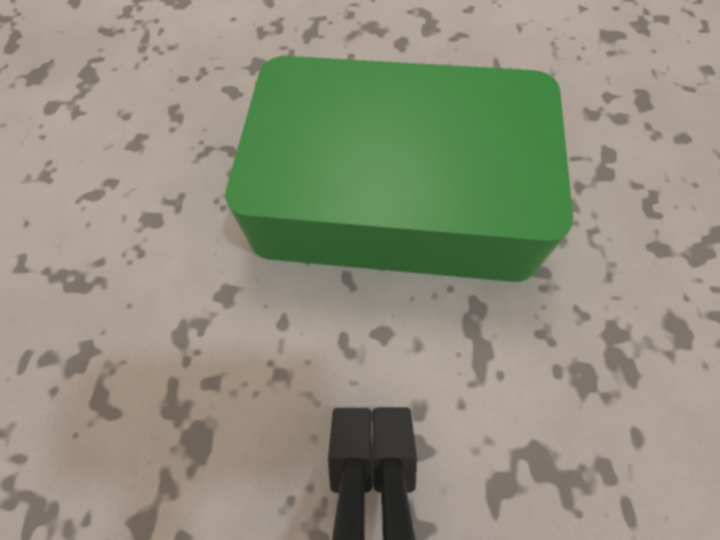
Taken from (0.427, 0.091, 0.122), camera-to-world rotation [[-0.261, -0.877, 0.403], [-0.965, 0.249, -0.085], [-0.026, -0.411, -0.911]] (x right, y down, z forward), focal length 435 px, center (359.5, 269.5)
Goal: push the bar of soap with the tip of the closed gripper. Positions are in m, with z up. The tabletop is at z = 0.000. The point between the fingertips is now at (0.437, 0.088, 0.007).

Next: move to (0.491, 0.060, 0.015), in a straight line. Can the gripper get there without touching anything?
No.

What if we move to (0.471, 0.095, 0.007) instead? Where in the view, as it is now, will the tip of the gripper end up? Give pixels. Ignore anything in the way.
(315, 308)
